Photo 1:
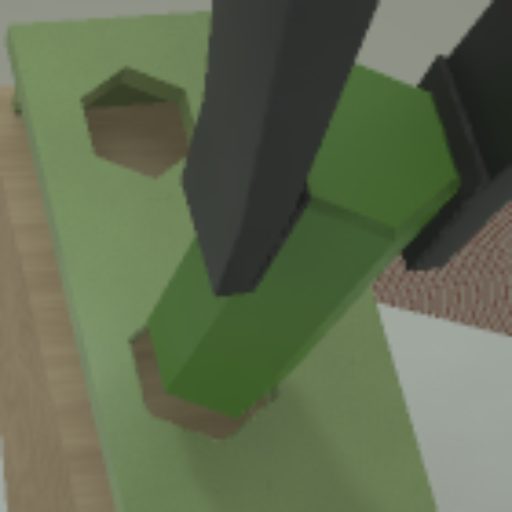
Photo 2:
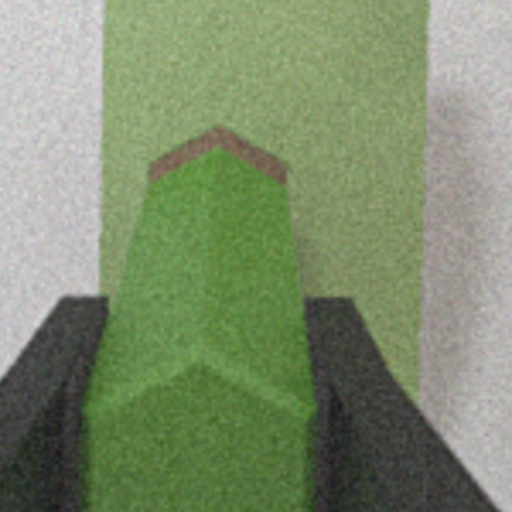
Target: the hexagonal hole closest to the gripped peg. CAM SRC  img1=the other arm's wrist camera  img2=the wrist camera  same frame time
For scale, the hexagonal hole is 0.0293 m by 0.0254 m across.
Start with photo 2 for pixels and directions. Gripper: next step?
It's lined up and straight, so push it straight in.
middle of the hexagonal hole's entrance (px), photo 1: (204, 367)
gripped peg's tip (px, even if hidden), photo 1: (216, 350)
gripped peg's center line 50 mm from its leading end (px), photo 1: (315, 215)
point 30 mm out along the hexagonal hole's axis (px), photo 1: (254, 298)
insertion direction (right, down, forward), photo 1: [-0.21, 0.27, 0.94]
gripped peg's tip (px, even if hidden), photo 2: (216, 222)
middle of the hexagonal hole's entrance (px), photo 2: (218, 205)
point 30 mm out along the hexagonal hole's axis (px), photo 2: (212, 276)
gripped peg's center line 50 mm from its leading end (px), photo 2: (205, 376)
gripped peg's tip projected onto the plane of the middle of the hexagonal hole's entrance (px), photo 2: (218, 205)
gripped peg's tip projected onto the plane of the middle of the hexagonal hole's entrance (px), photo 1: (204, 367)
